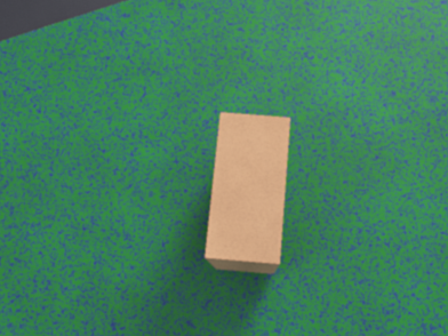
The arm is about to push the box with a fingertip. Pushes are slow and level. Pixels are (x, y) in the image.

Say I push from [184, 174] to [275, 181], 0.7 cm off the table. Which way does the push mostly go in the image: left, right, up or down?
right

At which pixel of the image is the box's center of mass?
[249, 200]

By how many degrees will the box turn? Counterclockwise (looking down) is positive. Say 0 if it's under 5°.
-53
